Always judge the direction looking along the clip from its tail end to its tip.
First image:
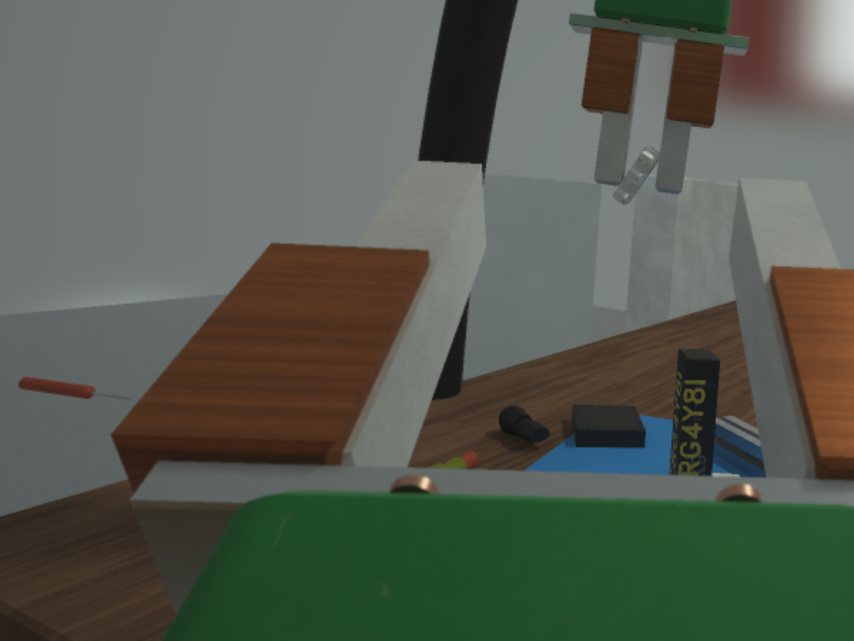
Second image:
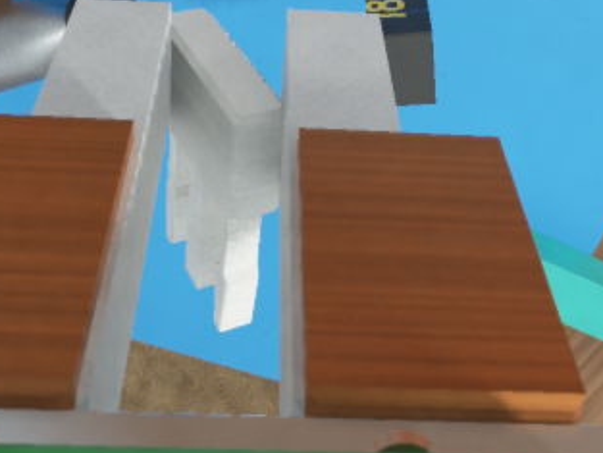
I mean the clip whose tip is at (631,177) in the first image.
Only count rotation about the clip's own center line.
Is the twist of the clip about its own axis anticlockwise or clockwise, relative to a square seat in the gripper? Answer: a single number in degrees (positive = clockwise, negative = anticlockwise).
-26
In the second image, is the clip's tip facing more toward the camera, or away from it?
away
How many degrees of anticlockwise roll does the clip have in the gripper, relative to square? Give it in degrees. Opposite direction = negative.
+26
